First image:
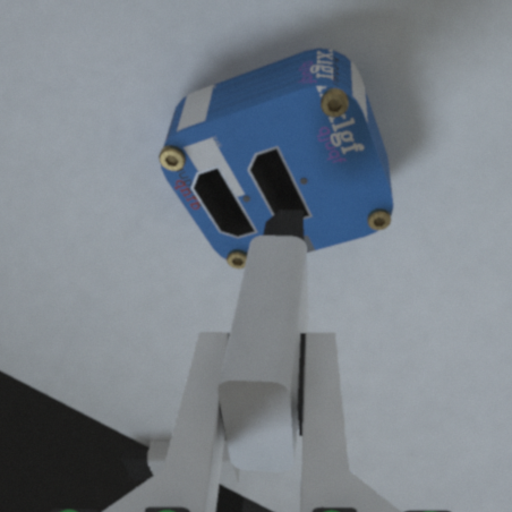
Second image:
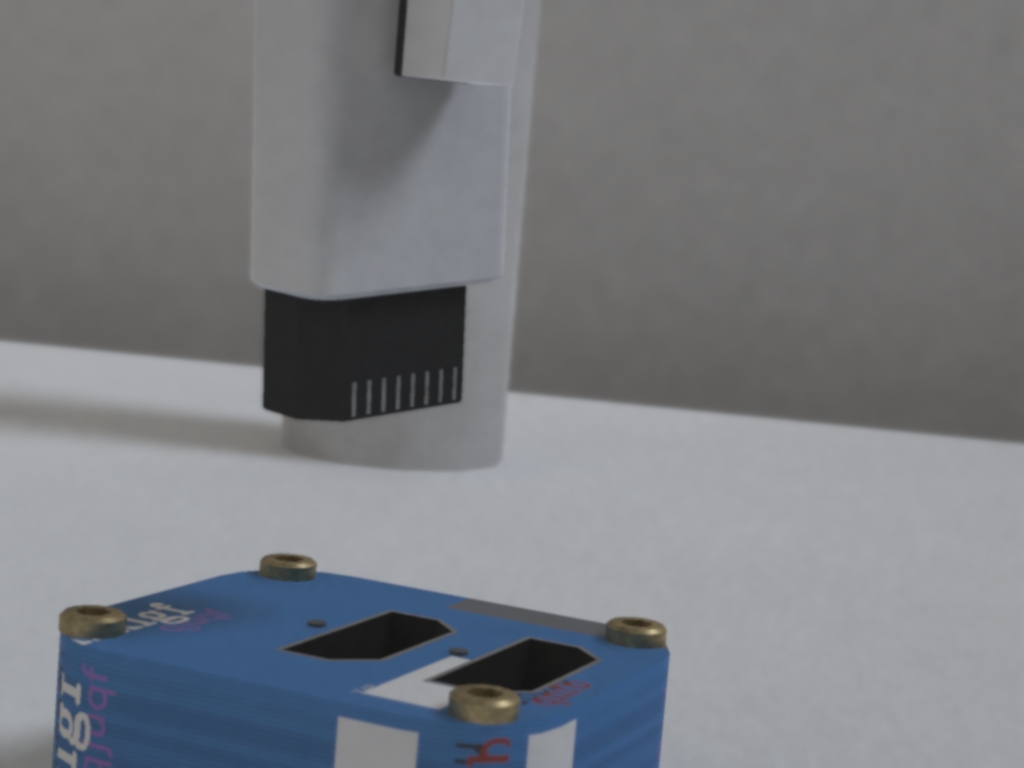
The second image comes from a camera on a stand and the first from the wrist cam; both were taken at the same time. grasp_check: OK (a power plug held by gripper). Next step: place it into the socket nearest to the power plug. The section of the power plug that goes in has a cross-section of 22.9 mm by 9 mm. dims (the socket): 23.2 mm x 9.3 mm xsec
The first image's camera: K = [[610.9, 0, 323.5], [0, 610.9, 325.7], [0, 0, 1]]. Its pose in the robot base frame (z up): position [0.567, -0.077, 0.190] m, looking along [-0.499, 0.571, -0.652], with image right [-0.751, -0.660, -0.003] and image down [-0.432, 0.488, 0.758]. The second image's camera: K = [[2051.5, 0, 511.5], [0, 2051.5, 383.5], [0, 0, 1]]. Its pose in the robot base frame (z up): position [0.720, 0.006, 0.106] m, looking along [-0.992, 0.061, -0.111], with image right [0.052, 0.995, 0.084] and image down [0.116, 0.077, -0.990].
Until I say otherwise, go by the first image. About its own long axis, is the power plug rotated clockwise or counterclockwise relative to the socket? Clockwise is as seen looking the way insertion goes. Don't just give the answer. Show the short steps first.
Across its tip, its midline runs from [267, 248] to [304, 249]
Matched to the socket, that would run from [269, 253] to [303, 244]
So it's rolled about 20° clockwise
=> clockwise
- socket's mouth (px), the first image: [278, 188]
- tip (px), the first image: [286, 249]
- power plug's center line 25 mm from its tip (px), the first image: [275, 318]
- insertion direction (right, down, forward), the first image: [0.00, -0.76, 0.65]
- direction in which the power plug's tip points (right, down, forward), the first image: [0.05, -0.69, 0.72]
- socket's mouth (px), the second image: [378, 637]
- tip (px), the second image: [376, 404]
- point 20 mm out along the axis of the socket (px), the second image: [392, 449]
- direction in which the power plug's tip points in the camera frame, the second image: [-0.04, 0.98, 0.21]
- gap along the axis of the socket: 24.3 mm
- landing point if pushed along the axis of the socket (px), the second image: [358, 631]
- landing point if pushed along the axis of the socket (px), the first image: [290, 188]
